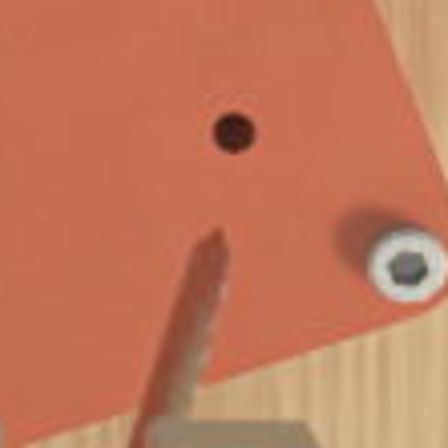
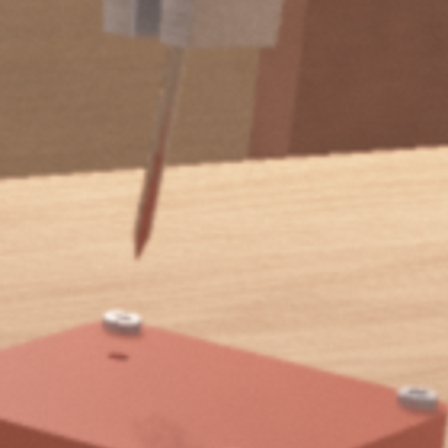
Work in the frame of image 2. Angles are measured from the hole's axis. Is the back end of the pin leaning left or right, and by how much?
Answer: Right, 5°
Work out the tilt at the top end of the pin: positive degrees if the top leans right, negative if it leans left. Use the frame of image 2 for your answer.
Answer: +5°
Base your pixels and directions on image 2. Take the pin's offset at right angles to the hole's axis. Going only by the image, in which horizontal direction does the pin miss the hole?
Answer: Rightward
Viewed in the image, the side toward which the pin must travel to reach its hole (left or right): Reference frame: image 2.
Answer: Left
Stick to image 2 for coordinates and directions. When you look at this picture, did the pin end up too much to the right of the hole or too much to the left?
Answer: right
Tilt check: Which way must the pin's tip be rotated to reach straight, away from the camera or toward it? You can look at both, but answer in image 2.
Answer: The tip must be rotated 9° toward the camera.
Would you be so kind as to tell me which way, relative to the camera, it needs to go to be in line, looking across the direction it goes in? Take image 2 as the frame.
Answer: Away from the camera
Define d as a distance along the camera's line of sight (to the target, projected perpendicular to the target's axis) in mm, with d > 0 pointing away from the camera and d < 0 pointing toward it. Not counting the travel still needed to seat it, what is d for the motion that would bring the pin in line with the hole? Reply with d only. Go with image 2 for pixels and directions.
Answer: 1.6
